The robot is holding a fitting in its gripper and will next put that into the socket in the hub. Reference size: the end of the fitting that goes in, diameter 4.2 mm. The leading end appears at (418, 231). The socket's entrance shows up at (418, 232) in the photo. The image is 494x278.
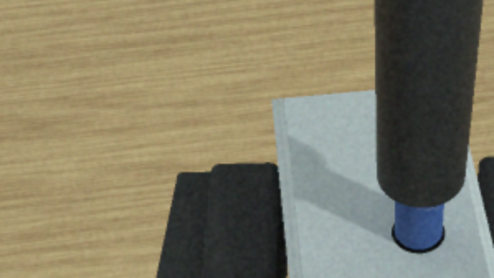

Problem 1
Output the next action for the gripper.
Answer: It's lined up and straight, so guide it straight in.
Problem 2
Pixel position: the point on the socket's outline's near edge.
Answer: (417, 253)
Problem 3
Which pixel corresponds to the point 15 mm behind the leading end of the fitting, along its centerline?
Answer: (423, 111)
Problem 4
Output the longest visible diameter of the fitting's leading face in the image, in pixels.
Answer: 48
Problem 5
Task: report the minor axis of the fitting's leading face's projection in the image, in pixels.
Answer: 37
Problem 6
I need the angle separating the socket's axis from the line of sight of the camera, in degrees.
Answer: 38.7
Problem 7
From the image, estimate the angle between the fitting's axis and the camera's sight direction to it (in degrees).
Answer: 38.8
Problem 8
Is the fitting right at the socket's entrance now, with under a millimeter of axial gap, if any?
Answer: Yes
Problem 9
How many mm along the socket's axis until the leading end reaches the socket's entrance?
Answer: 0.2 mm
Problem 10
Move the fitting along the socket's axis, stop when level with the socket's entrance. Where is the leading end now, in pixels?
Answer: (418, 232)
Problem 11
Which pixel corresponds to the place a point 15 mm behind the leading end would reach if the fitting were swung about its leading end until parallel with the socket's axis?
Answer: (423, 111)
